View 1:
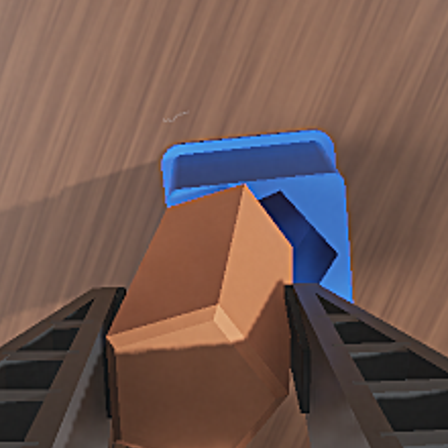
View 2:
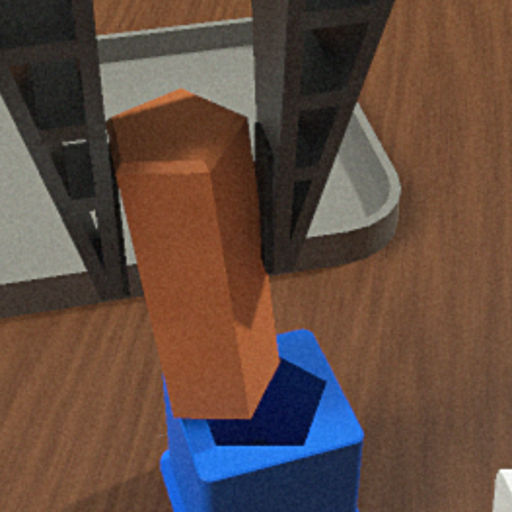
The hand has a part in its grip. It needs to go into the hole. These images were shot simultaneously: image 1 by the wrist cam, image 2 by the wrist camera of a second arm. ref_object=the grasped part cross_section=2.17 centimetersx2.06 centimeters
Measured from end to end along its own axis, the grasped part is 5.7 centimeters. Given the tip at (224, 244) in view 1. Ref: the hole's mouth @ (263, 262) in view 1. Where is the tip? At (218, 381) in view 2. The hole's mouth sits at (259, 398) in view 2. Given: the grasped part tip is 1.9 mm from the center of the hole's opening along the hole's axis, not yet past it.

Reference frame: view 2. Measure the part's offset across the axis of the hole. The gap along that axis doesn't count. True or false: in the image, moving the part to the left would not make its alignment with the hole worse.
False
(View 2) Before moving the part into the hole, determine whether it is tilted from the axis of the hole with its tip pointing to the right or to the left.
right
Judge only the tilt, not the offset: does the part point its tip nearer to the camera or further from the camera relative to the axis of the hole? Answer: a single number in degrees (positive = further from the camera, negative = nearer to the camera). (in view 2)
1
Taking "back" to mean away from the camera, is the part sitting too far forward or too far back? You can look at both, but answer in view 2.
too far back
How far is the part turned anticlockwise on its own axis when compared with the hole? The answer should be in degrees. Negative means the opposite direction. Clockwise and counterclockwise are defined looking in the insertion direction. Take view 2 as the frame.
-5
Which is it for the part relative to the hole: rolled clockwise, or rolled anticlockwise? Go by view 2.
clockwise
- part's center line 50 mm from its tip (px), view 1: (194, 369)
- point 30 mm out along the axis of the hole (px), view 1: (277, 328)
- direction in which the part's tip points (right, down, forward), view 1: [0.02, -0.32, 0.95]
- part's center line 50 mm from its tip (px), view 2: (178, 166)
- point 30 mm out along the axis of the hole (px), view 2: (259, 276)
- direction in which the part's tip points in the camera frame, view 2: [0.12, 0.76, 0.64]
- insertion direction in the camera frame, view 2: [0.02, 0.78, 0.62]
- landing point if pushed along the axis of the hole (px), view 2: (218, 388)
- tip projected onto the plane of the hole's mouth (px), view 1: (224, 241)
